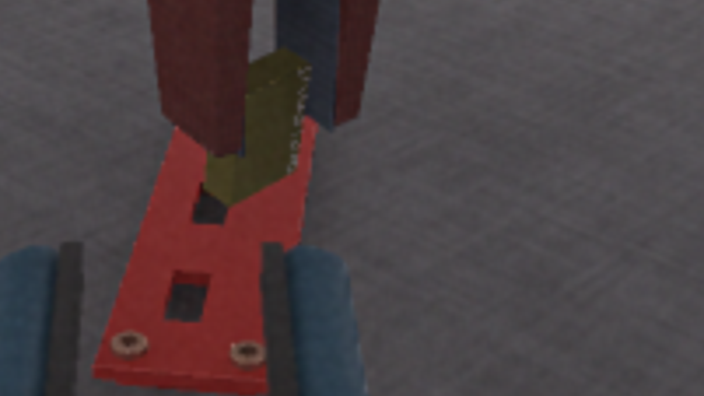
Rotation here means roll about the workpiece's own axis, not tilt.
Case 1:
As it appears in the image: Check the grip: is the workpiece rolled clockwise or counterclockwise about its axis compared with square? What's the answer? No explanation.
counterclockwise
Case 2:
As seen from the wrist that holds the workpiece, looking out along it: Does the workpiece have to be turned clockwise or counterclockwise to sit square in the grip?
clockwise
